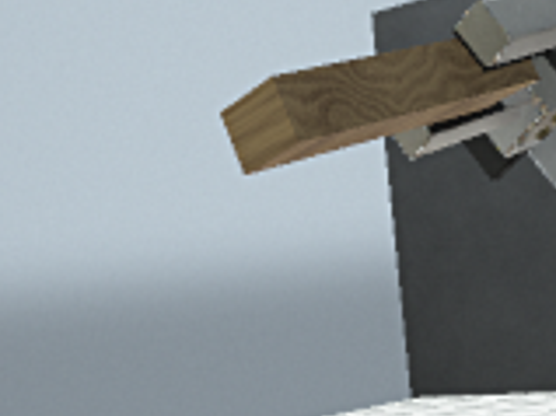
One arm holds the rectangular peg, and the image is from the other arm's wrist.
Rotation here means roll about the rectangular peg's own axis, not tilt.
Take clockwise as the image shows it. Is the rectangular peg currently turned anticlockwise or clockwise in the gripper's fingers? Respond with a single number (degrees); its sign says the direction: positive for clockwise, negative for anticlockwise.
17
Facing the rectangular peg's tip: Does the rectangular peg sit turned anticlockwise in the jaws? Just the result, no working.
no
